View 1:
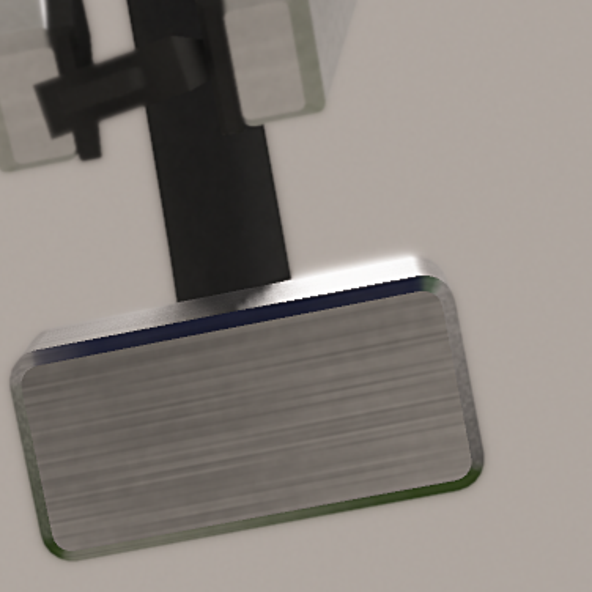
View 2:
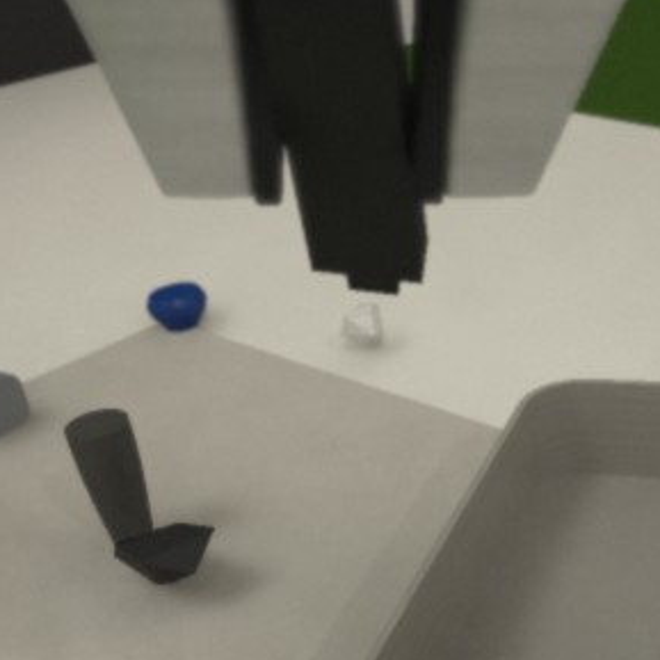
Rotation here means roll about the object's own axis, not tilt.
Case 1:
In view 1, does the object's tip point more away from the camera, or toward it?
Toward
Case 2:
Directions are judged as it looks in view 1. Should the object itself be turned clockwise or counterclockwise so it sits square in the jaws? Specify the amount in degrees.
Clockwise, 8.5 degrees
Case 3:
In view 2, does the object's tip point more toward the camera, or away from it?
Away
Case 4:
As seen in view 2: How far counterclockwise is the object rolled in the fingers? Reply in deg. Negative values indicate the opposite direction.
-8.5
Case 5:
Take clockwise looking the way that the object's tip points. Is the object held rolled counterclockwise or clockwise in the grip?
Clockwise
